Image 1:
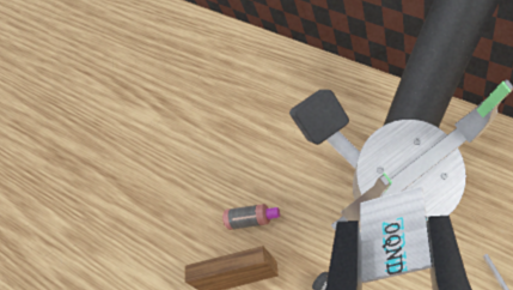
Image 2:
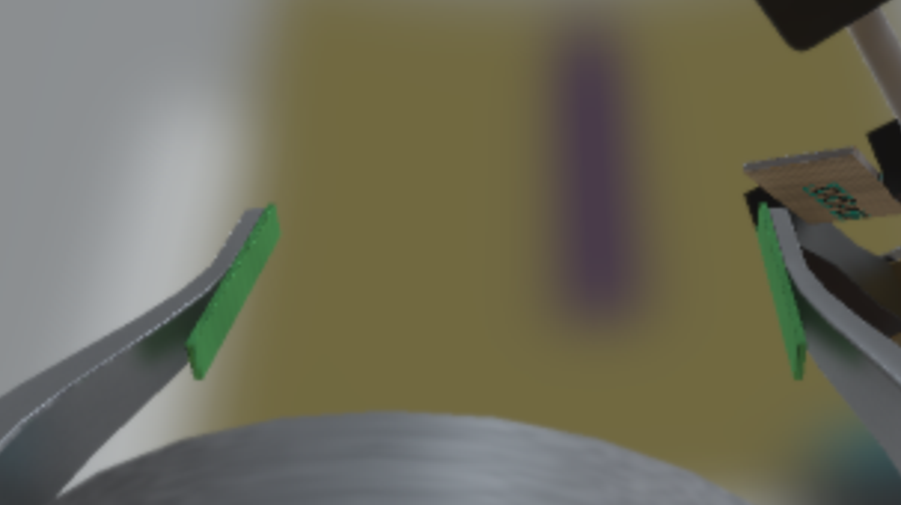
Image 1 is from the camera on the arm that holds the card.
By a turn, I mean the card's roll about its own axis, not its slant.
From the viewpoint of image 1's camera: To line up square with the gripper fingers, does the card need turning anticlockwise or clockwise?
Clockwise
